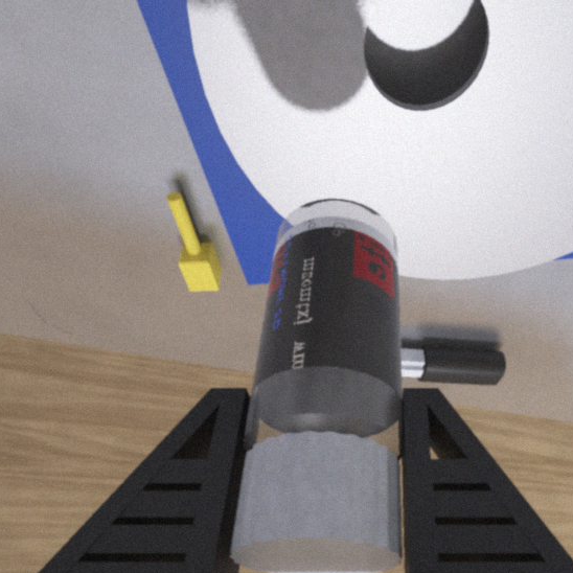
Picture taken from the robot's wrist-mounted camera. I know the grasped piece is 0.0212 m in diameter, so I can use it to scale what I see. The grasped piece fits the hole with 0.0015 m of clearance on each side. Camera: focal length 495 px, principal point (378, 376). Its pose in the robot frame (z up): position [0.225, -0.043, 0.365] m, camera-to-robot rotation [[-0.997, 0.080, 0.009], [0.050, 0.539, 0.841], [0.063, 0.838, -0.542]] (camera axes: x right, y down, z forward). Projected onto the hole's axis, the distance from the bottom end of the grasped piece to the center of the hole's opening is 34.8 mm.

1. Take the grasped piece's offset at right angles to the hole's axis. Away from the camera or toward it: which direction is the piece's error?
Away from the camera.
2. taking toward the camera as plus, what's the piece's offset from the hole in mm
-13.2 mm
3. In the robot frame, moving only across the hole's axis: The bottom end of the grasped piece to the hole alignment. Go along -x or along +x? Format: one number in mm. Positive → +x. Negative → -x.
-19.4
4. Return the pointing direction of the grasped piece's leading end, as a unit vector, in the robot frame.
[-0.06, 0.01, -1.00]
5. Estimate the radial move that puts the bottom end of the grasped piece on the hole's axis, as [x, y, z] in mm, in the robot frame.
[-19.4, -14.6, 0.0]
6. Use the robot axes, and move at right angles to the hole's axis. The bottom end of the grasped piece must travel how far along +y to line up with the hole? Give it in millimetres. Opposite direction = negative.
-14.6
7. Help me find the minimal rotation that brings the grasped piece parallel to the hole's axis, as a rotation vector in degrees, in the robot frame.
[-1, -4, 0]
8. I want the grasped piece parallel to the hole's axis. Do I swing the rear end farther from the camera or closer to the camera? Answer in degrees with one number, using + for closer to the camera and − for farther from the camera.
-1
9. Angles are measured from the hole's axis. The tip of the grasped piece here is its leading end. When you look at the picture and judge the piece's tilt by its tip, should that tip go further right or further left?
The tip should go further left.
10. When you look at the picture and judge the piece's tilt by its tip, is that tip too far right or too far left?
The tip is too far right.
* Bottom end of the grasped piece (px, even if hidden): (338, 241)
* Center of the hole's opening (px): (426, 49)
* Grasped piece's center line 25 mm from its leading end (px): (330, 354)
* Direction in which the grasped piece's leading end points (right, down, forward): [0.00, -0.84, 0.55]
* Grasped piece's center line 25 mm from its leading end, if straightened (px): (341, 355)
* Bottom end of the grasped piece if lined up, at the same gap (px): (452, 157)
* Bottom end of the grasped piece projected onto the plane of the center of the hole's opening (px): (335, 130)
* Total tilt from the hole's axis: 4°
